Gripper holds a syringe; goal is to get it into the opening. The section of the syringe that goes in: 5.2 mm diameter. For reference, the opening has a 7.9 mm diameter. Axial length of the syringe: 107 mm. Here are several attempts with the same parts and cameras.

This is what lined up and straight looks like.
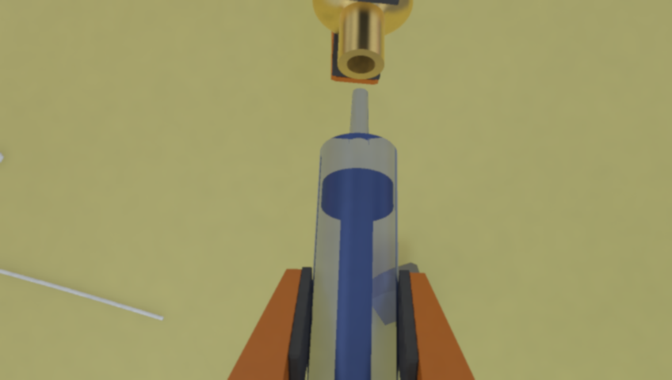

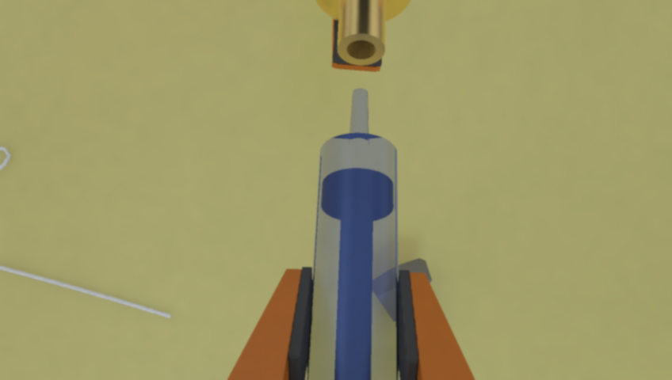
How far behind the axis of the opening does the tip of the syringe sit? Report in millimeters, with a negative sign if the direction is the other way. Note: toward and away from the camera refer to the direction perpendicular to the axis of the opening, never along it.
4.6

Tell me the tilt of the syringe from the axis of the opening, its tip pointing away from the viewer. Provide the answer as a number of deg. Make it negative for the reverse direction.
0.0

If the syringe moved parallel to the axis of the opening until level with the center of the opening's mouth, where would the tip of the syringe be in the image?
(361, 60)

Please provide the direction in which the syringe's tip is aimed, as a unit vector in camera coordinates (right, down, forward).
[0.04, -0.88, 0.47]

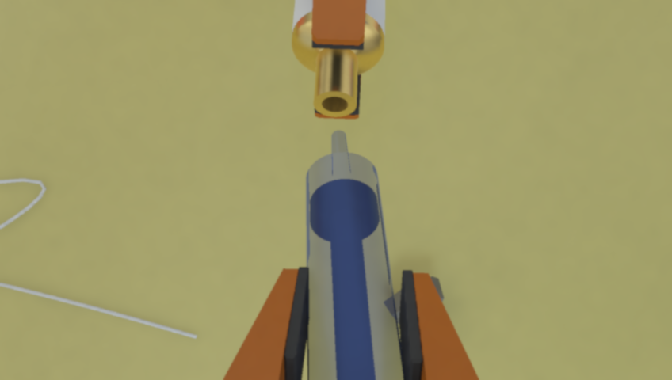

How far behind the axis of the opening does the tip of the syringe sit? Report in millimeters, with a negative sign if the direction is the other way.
0.8

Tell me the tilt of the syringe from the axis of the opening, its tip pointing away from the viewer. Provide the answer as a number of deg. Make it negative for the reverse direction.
18.3

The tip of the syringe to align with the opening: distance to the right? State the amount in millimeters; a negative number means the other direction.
-1.6

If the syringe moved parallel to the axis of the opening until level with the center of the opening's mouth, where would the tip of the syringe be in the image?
(340, 106)

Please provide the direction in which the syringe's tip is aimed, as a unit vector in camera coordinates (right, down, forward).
[-0.04, -0.68, 0.73]

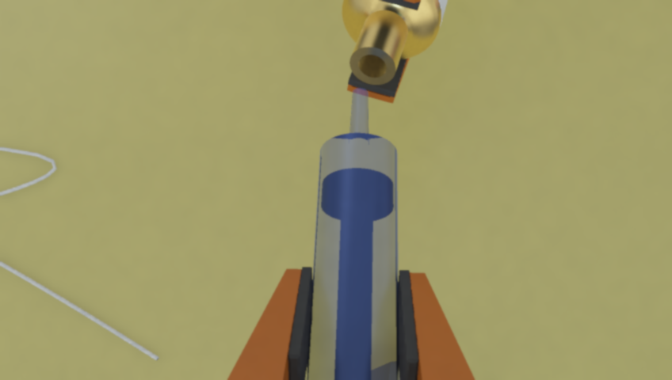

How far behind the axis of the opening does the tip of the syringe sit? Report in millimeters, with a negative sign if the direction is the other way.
2.9

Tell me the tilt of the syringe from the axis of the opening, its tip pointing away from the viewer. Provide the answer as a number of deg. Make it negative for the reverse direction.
-8.4

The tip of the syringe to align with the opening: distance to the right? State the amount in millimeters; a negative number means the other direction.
0.6

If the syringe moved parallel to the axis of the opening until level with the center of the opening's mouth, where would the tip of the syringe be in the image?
(367, 73)

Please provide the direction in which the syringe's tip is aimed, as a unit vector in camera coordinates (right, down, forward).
[0.04, -0.88, 0.47]

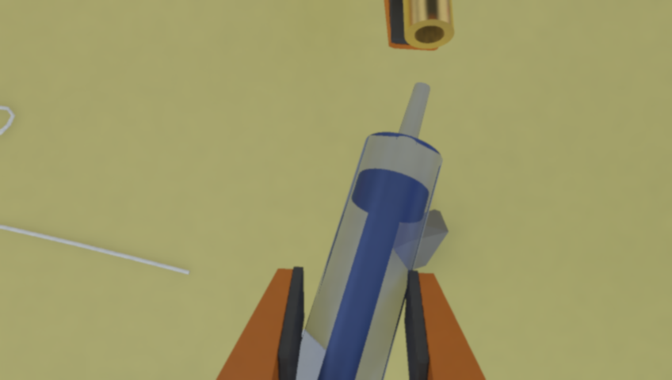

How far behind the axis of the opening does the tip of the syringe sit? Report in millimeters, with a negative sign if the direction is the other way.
1.7

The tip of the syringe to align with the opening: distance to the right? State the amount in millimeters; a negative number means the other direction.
2.5

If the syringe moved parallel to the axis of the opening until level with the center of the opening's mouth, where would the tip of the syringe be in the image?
(420, 39)

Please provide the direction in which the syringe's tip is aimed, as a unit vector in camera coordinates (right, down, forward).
[0.29, -0.89, 0.34]

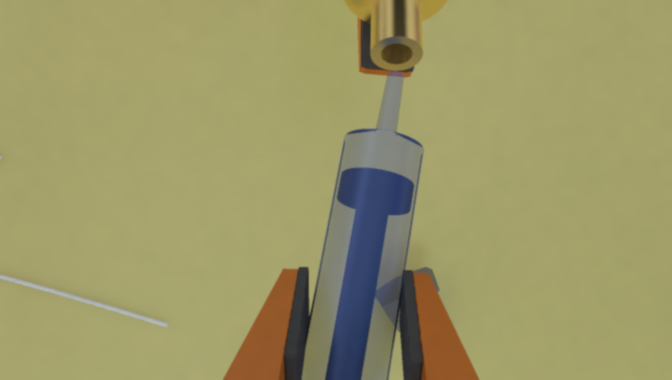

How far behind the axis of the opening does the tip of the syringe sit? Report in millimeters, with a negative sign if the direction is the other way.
4.4

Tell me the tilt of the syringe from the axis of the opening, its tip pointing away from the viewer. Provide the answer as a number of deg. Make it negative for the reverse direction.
-10.6

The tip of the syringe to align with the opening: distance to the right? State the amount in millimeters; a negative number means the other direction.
0.2

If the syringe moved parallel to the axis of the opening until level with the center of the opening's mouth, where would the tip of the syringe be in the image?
(395, 65)

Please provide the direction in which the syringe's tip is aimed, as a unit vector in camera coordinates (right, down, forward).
[0.18, -0.94, 0.28]

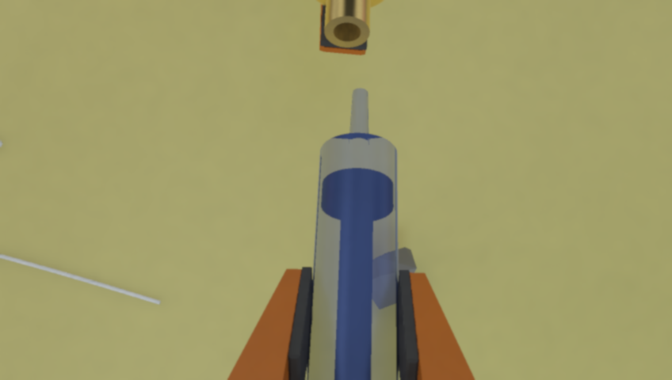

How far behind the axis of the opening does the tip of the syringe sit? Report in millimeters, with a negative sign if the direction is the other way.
0.1

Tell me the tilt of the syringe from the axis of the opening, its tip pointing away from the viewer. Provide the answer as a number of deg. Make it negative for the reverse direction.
0.0

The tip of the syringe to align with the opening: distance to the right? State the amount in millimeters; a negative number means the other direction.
-4.2

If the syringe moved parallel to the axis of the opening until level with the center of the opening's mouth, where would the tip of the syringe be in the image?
(361, 32)

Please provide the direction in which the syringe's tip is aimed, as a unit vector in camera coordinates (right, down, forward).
[0.04, -0.88, 0.47]

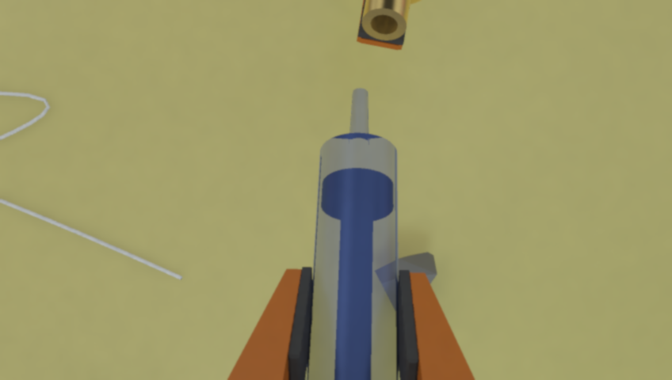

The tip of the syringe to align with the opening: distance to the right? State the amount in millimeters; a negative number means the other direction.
3.2

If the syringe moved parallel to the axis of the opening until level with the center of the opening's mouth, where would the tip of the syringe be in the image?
(372, 23)

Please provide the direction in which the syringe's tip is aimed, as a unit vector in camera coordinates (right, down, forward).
[0.04, -0.88, 0.47]
